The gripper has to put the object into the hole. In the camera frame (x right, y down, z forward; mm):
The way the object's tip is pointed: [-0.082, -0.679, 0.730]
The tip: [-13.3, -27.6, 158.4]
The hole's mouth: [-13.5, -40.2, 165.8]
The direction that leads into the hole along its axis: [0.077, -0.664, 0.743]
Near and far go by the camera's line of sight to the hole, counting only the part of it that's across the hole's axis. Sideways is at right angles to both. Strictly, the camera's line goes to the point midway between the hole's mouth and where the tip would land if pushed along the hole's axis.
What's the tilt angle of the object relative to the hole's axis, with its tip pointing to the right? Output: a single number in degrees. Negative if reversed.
-9
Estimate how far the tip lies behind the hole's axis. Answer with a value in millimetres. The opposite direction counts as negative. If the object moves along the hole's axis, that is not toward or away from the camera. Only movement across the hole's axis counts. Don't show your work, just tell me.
3.9
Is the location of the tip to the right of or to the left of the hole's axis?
Right
